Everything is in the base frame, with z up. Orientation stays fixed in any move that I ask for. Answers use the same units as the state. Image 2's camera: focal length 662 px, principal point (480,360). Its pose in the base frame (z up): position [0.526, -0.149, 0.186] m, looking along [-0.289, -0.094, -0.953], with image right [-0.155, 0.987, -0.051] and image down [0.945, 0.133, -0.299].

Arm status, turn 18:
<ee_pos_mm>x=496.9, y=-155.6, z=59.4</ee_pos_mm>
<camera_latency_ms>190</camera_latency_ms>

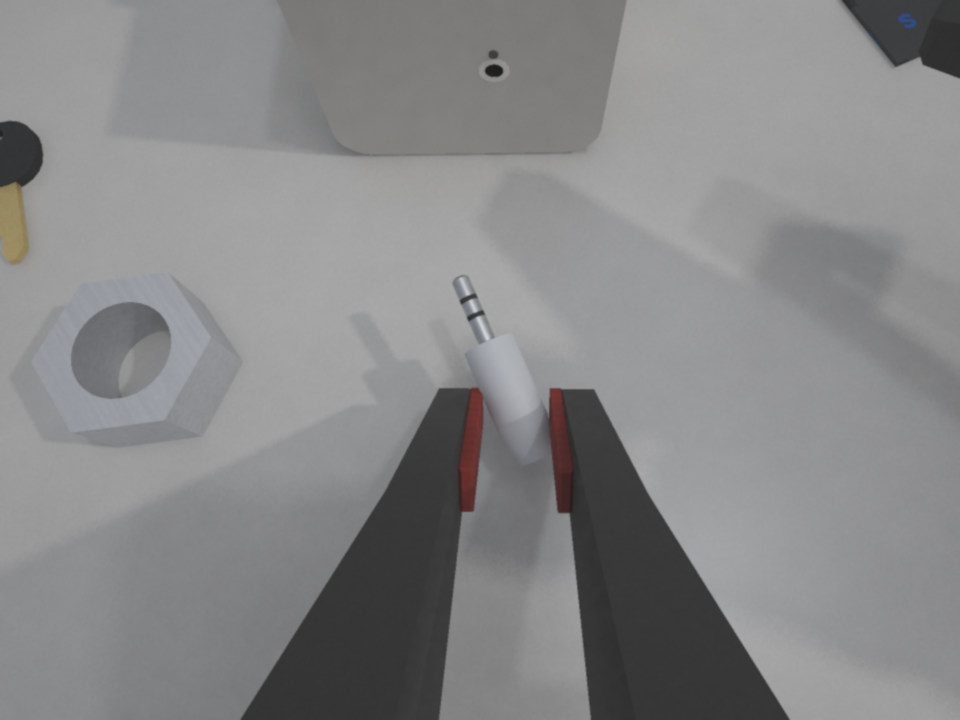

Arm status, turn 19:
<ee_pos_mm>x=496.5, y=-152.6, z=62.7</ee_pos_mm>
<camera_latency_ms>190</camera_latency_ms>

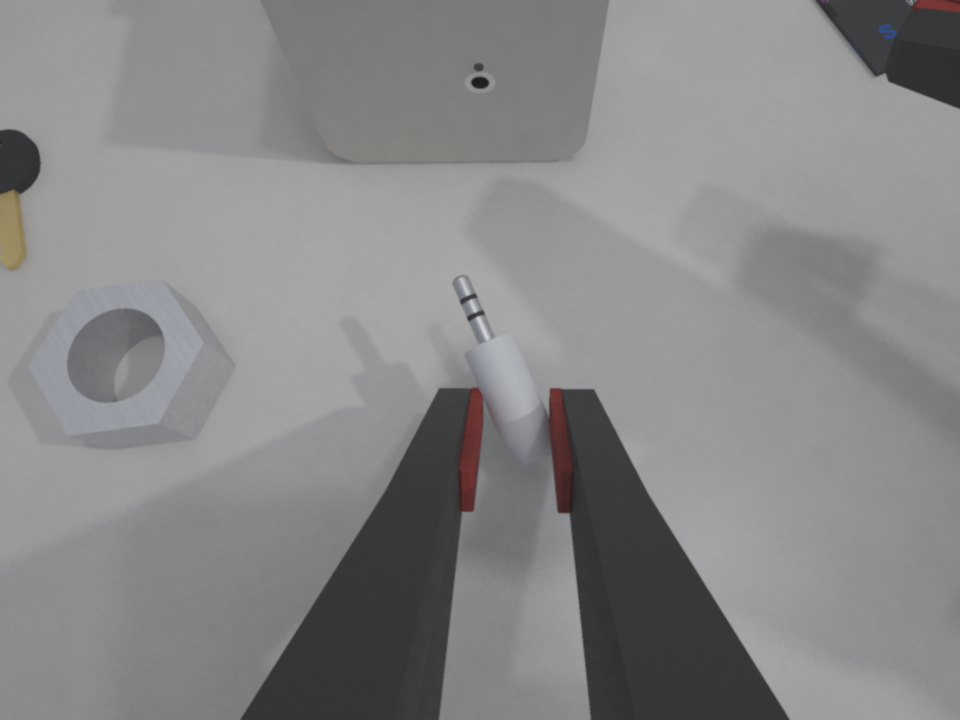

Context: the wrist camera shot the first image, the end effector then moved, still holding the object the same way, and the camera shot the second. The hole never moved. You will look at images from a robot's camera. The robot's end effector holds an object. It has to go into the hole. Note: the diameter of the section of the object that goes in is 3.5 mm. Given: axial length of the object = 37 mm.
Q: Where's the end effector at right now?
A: x=496.5, y=-152.6, z=62.7
